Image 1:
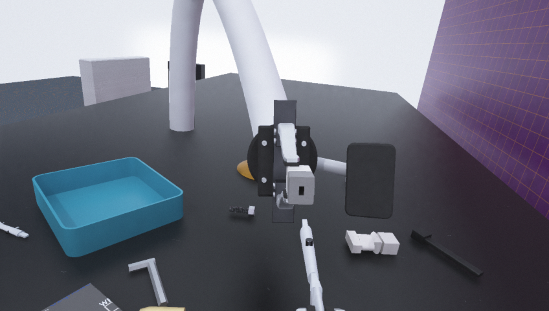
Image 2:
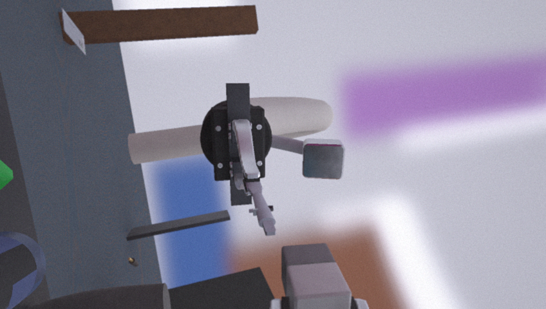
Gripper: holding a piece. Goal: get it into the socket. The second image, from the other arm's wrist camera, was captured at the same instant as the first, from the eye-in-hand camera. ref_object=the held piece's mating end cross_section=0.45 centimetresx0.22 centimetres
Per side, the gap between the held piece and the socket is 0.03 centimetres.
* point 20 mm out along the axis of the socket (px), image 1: [305, 204]
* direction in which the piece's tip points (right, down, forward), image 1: [0.01, -0.28, 0.96]
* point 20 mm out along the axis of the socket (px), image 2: [293, 231]

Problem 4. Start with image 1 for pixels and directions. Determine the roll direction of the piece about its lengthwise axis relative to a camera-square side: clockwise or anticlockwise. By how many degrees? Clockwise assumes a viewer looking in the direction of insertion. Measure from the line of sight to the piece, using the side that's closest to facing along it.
Unclear from this view: probably between 30° clockwise and 1° anticlockwise. I'd look again from closer, or from another side.
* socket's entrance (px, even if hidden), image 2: [303, 260]
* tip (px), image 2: [271, 233]
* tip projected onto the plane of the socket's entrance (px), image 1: [300, 207]
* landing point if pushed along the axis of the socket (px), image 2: [277, 263]

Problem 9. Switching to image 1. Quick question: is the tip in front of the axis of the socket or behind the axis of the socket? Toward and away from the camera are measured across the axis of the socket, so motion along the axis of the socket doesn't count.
behind
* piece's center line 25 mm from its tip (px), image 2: [261, 208]
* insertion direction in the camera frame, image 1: [-0.02, -0.21, 0.98]
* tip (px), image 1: [304, 222]

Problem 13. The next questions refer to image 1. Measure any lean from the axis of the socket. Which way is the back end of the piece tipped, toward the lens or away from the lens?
Away from the lens

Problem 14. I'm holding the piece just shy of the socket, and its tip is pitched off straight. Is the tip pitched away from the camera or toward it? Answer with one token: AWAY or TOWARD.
TOWARD
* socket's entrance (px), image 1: [301, 190]

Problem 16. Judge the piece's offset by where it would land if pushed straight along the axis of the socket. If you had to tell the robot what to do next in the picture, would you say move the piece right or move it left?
I'd say move it right.

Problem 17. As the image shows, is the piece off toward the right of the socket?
No
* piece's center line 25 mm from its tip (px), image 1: [309, 252]
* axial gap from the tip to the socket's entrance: 19.9 mm

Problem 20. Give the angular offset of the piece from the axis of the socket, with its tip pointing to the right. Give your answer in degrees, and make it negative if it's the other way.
3

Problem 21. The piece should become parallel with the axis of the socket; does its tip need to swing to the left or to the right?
left

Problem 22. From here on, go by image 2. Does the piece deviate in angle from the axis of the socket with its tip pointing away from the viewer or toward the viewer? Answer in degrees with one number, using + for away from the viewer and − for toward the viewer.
-1

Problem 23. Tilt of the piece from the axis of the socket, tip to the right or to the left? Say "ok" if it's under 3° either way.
right

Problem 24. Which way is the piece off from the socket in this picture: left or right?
left

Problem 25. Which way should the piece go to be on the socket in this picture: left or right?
right
